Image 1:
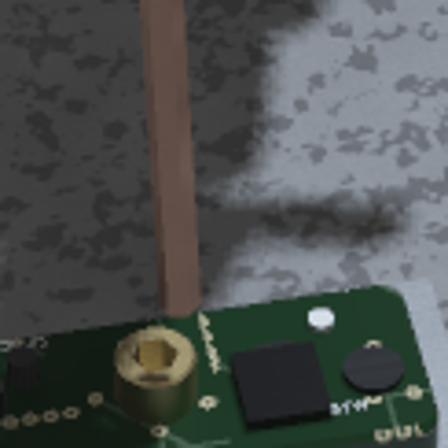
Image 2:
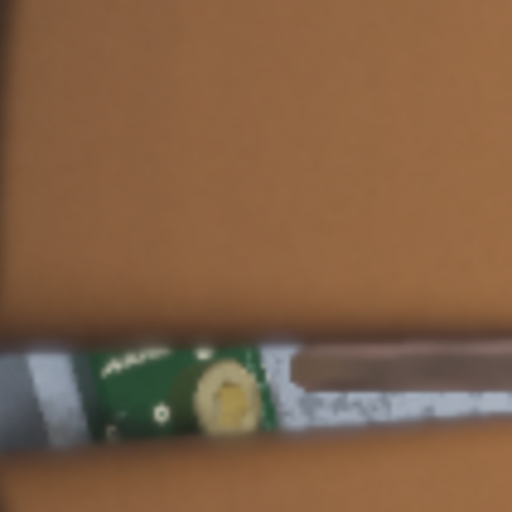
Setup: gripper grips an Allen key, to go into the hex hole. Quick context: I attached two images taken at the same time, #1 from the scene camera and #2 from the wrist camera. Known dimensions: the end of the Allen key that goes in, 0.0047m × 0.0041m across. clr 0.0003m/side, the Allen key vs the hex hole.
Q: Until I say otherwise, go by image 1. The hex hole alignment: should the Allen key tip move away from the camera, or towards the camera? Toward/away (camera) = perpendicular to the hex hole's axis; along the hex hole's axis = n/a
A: away

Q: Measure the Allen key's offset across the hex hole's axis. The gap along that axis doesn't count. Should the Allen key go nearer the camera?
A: No

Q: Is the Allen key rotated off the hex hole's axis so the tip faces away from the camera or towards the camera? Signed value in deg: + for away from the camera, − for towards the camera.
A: -5

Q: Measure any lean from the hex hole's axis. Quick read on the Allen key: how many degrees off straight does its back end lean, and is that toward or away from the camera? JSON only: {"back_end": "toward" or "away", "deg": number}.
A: {"back_end": "away", "deg": 5}

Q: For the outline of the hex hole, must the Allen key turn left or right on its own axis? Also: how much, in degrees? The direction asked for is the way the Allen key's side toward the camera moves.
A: Can't tell exactly from this view: somewhere between 10 degrees right and 39 degrees right. A closer look or another angle would help.

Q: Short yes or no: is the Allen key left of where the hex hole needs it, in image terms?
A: No

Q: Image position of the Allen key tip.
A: (180, 305)

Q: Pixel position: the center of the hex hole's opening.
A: (155, 355)

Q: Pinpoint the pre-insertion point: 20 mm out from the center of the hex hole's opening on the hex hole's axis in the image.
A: (151, 229)

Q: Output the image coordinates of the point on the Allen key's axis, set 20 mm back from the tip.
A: (171, 164)

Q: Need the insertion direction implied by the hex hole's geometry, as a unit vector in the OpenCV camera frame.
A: [0.03, 0.63, 0.77]

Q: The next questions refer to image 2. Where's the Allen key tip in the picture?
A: (303, 368)

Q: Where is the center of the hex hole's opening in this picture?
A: (230, 404)

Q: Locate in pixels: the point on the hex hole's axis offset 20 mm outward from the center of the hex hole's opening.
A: (338, 397)

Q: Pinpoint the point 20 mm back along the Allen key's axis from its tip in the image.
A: (411, 367)

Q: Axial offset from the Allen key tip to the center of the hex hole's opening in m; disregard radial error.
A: 0.0109 m

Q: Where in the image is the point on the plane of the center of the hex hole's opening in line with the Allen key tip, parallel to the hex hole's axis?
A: (247, 373)

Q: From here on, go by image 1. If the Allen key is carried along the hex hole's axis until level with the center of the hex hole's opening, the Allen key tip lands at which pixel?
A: (181, 372)

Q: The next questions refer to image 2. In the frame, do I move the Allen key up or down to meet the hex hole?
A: down

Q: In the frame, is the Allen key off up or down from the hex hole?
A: up

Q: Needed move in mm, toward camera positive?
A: 2.6 mm
